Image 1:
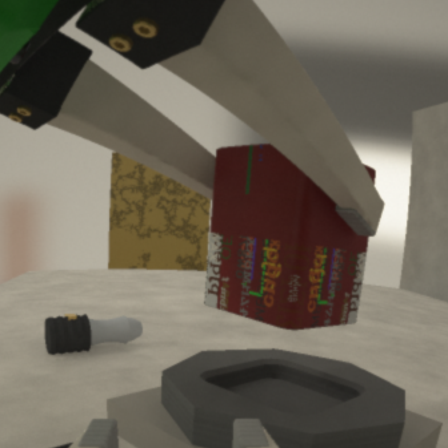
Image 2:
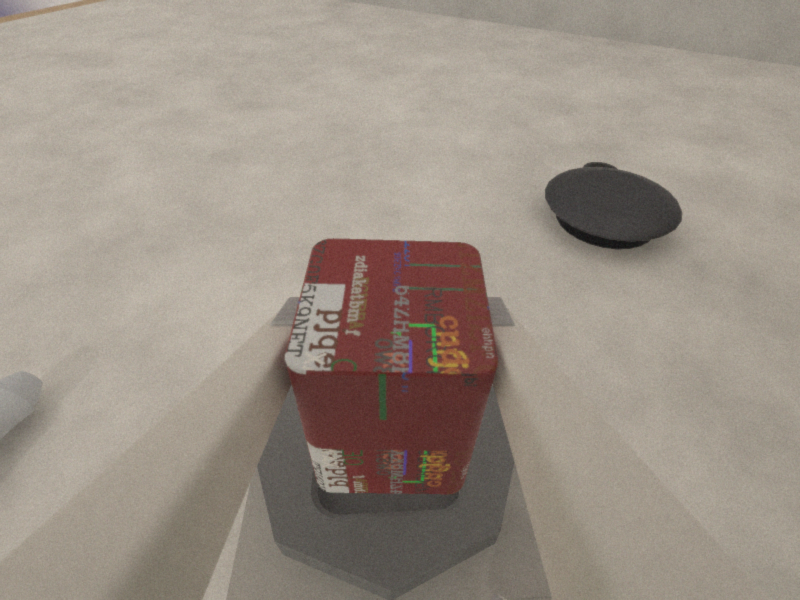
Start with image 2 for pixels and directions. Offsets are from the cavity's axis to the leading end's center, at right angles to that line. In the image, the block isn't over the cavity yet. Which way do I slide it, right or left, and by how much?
Left, 2 mm
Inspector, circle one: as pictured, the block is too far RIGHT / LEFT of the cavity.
Right
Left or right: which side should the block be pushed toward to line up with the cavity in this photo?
left
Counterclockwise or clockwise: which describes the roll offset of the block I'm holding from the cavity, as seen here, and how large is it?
Clockwise, 3°.
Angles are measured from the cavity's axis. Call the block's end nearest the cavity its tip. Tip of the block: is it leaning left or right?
Left.
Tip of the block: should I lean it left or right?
Right.
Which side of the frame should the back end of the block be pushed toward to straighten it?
Left
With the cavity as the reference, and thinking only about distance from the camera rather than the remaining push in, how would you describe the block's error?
Closer to the camera than the target
